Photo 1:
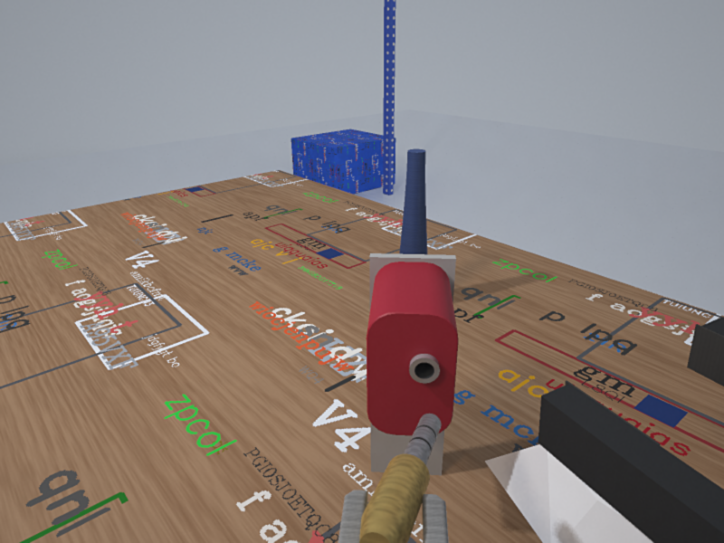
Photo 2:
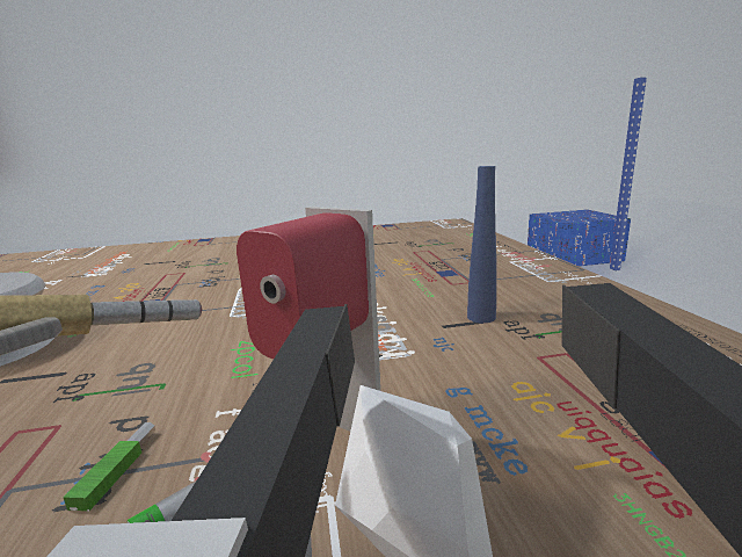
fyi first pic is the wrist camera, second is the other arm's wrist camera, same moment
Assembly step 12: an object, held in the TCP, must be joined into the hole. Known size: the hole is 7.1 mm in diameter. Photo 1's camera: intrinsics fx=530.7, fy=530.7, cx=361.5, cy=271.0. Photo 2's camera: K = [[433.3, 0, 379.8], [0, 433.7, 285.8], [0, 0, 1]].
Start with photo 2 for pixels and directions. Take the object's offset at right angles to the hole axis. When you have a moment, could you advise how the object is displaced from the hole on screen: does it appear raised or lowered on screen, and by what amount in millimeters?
Raised, 2.4 mm
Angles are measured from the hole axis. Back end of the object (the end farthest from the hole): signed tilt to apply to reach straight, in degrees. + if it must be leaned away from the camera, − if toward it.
-7°
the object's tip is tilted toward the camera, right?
yes
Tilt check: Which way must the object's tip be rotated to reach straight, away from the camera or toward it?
The tip must be rotated 7° away from the camera.
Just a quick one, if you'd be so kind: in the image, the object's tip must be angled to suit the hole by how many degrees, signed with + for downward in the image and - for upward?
-18°
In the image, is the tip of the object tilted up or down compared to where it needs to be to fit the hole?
down
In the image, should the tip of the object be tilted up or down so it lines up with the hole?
up
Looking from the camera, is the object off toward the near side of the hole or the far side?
Near side
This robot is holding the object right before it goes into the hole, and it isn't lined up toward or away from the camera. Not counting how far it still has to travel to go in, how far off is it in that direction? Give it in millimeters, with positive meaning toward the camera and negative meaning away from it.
+2.2 mm
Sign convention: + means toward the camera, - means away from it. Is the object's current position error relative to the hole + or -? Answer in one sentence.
The error is +.
